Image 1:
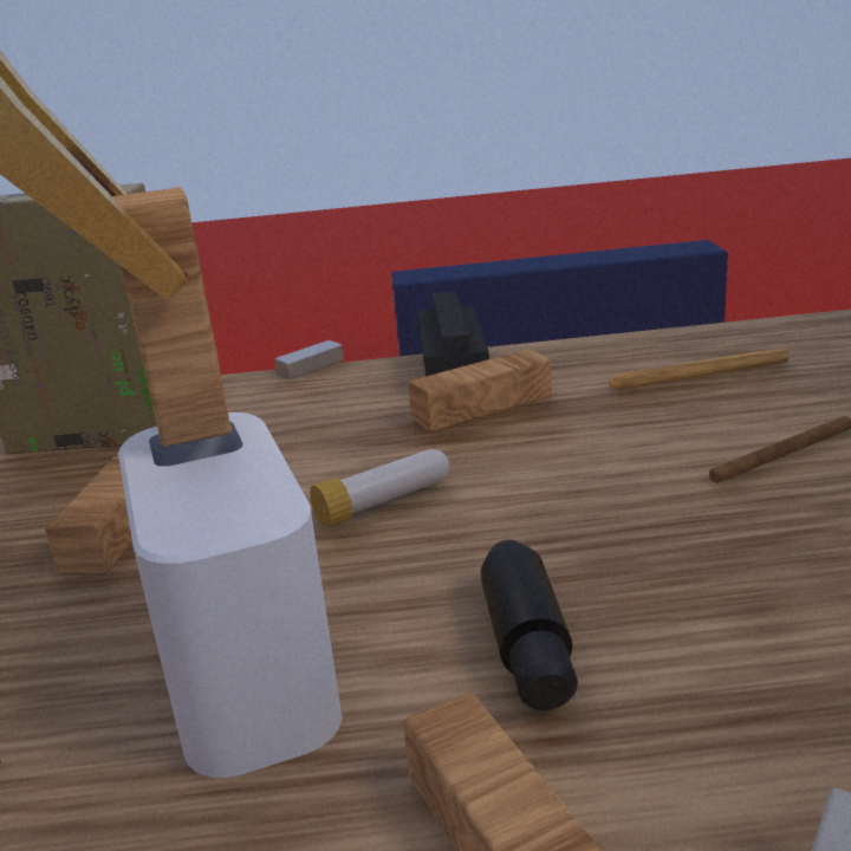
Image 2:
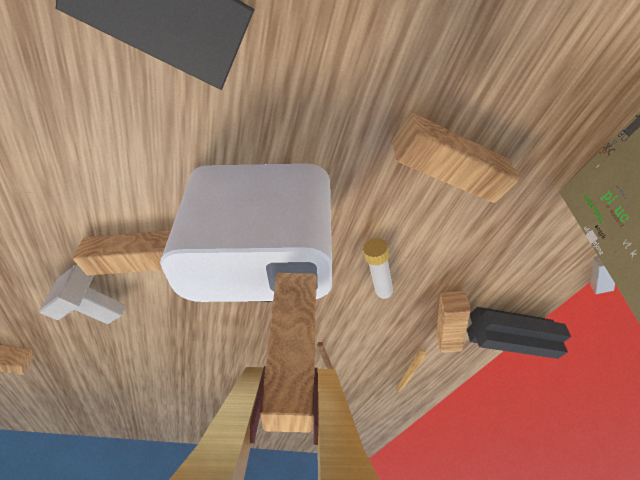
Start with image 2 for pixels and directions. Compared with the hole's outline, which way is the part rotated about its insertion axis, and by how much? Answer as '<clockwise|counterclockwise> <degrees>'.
clockwise 4
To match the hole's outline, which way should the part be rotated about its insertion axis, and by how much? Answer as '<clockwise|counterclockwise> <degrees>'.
counterclockwise 4
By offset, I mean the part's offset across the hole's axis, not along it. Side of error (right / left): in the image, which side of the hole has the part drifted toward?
Right
